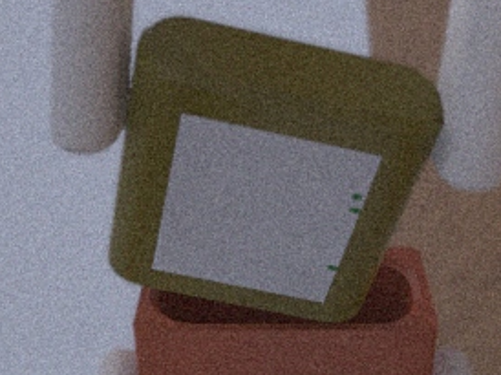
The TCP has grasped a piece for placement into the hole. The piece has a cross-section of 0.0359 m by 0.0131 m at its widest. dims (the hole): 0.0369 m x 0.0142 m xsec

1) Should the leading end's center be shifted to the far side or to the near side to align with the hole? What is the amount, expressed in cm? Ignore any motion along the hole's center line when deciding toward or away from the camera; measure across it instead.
0.25 cm to the far side

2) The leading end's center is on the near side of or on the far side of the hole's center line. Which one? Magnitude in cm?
0.25 cm to the near side

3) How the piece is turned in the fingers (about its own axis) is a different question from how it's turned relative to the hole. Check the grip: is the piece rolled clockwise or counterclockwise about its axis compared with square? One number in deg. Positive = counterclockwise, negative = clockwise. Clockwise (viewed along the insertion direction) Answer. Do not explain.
-1

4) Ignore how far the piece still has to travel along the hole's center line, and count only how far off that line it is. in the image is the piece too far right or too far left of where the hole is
too far left

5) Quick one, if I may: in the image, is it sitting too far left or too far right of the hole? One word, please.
left
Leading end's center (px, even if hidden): (236, 272)
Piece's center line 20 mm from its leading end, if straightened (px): (232, 146)
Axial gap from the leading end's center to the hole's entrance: 0.44 cm

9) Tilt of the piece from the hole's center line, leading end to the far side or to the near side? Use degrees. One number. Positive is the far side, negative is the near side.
+12

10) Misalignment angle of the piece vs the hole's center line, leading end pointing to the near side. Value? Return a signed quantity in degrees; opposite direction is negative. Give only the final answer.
-12
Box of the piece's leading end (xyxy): [116, 227, 351, 319]

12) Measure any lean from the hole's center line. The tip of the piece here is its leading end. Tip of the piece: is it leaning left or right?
Left.

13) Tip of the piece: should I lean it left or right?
Right.
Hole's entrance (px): (285, 285)

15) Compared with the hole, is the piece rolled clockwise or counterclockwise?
Clockwise

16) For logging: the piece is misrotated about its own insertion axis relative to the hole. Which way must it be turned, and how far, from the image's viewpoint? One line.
counterclockwise 2 degrees
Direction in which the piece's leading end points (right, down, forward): [-0.22, 0.77, 0.60]
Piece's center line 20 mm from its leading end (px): (266, 168)
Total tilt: 17°
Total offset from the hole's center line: 0.74 cm
